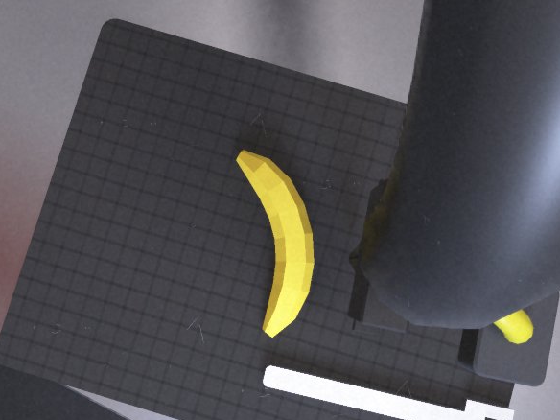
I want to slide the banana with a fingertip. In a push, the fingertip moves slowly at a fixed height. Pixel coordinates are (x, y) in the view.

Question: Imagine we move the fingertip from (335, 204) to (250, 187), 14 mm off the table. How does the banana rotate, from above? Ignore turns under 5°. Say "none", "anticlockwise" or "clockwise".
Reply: anticlockwise
